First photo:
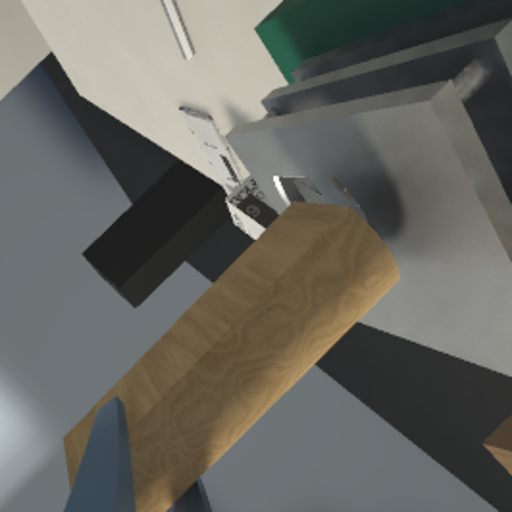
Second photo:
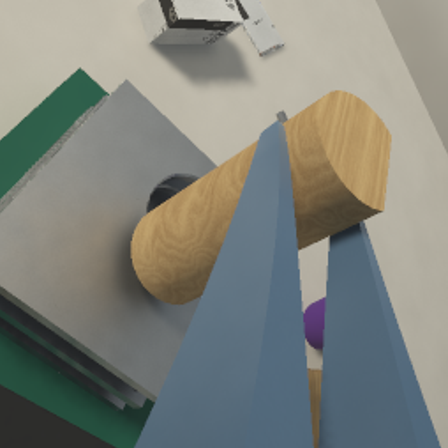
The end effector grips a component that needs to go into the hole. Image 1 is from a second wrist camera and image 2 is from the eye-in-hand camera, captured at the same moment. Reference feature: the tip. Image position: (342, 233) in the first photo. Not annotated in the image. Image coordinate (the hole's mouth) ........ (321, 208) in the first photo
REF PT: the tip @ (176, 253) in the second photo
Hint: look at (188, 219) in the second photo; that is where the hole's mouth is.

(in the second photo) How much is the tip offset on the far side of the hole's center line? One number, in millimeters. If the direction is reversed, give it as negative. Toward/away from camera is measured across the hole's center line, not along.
-17.5
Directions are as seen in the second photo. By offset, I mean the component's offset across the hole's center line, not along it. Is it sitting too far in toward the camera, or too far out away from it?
Too far in toward the camera
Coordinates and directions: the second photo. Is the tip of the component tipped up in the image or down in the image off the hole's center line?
down
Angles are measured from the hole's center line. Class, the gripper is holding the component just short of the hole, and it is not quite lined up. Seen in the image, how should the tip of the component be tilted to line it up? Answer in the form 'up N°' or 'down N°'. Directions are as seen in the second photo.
up 5°
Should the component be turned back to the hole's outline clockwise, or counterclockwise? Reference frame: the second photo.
clockwise
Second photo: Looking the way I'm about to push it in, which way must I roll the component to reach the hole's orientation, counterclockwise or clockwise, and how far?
Clockwise, 3°.
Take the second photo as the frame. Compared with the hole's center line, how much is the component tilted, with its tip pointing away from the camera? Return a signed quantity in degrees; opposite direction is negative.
-2
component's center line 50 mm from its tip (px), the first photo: (211, 366)
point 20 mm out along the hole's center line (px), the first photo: (273, 254)
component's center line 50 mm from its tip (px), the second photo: (260, 206)
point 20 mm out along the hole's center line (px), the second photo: (217, 206)
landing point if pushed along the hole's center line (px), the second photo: (164, 258)
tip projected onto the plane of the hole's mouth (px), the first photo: (364, 212)
